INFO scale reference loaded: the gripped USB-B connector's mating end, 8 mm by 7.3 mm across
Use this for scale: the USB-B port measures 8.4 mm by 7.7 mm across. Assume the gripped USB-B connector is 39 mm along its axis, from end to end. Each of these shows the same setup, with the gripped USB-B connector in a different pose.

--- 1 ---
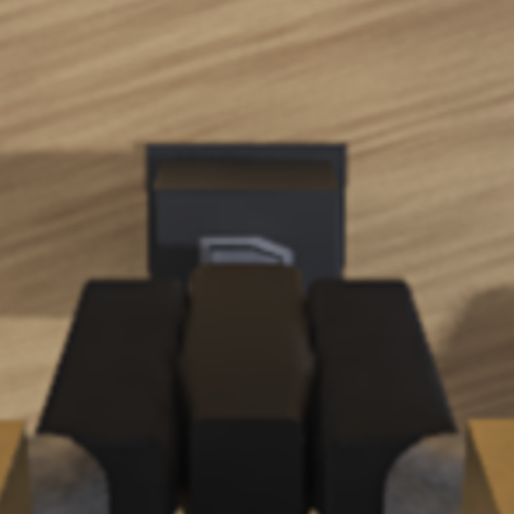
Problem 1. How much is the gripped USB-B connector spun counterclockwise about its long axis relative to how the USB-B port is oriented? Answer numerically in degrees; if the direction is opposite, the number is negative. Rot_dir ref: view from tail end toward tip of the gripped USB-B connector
0.0

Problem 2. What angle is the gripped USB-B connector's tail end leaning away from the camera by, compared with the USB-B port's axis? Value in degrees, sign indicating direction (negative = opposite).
0.0

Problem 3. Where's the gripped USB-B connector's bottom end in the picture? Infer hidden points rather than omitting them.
[246, 284]

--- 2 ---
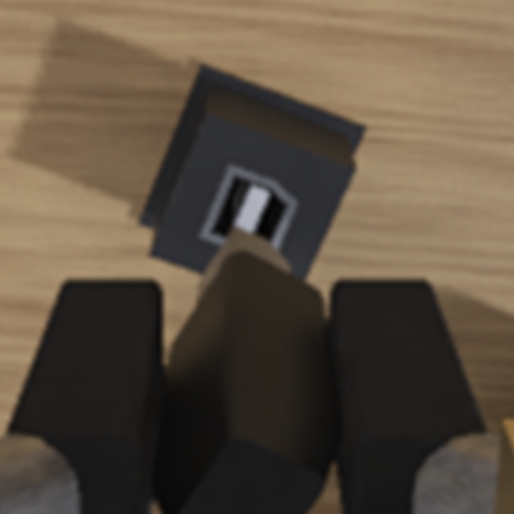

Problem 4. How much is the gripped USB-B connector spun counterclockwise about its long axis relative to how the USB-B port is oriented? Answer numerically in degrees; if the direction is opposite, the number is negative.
-8.9

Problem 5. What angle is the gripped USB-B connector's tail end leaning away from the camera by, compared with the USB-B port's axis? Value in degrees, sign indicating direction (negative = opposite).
0.0

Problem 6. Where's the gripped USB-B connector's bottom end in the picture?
[246, 269]

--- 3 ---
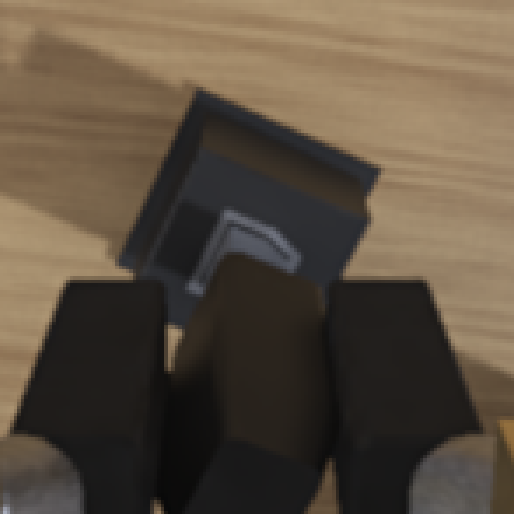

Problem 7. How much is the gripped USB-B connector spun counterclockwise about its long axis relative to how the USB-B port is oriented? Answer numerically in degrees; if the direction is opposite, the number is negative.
0.0

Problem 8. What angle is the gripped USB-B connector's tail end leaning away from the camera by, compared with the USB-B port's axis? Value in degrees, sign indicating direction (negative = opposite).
0.0

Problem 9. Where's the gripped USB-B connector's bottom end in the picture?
[246, 269]

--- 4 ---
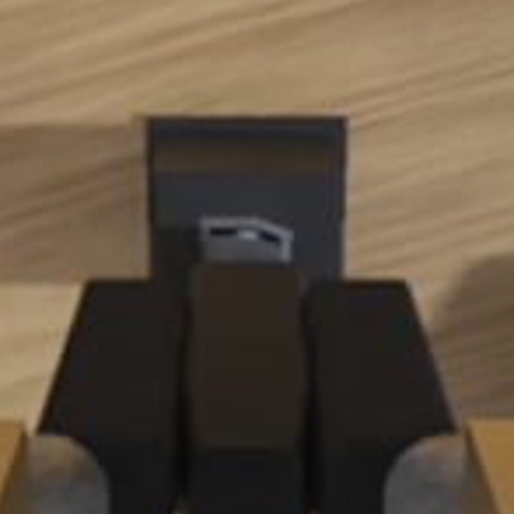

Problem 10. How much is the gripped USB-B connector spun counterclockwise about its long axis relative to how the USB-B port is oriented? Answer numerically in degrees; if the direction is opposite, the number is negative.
0.0

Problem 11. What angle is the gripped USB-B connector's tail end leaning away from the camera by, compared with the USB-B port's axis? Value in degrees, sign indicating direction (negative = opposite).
0.0

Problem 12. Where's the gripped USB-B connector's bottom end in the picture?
[246, 269]

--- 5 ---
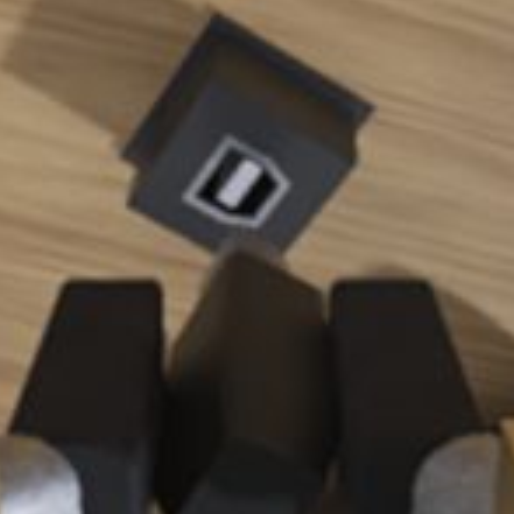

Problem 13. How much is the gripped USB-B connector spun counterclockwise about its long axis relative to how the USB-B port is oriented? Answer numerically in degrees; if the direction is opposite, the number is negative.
+3.3

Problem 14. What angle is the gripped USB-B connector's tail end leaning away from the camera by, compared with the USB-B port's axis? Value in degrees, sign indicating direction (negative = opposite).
-10.2

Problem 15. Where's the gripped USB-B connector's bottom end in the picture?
[246, 269]

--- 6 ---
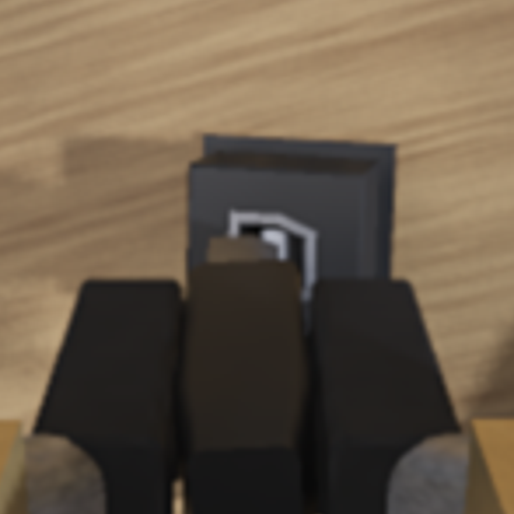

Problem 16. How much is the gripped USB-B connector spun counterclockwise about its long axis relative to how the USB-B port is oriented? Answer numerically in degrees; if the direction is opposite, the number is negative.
+3.4

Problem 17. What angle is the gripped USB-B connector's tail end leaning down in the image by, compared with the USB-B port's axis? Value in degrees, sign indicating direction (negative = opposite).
+13.1

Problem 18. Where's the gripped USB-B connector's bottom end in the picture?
[246, 269]

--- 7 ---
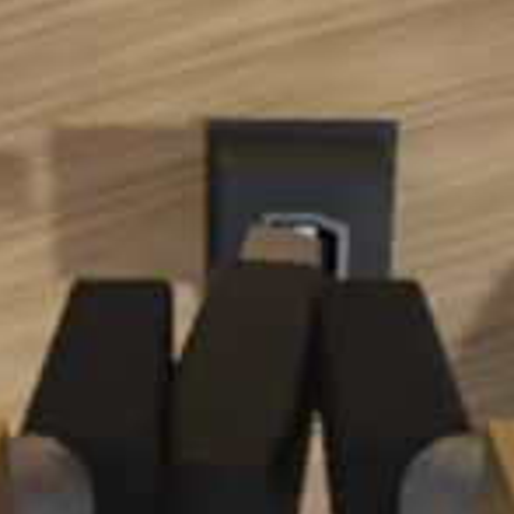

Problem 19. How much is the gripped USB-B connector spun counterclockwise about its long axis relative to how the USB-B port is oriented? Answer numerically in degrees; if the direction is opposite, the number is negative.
+0.6

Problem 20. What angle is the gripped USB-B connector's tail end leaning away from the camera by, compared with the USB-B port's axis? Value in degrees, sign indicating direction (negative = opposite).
+4.6

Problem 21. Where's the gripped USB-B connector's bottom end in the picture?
[285, 259]

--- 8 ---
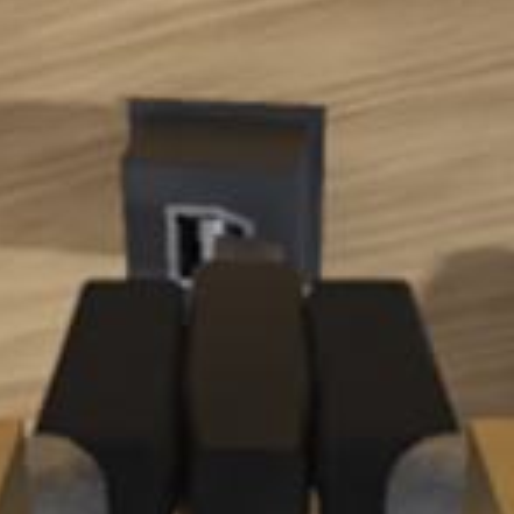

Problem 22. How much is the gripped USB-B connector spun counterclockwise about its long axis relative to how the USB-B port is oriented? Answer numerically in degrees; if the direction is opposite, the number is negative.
-2.0

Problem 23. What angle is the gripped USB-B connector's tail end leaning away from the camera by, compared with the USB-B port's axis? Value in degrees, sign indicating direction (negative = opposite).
-6.6

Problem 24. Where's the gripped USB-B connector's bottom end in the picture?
[246, 269]
